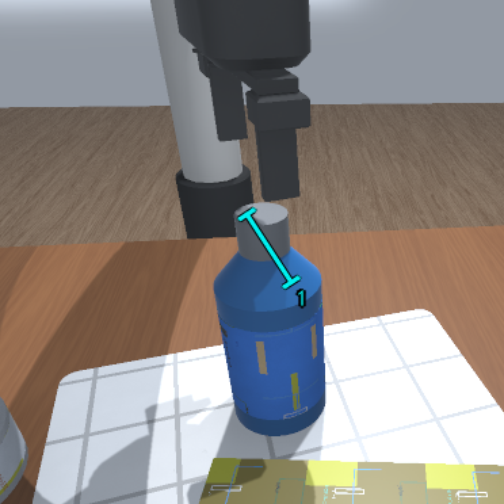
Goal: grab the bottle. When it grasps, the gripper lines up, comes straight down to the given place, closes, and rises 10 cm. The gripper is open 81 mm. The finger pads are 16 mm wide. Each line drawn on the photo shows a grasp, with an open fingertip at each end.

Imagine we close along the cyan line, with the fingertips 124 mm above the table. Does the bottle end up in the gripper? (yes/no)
yes
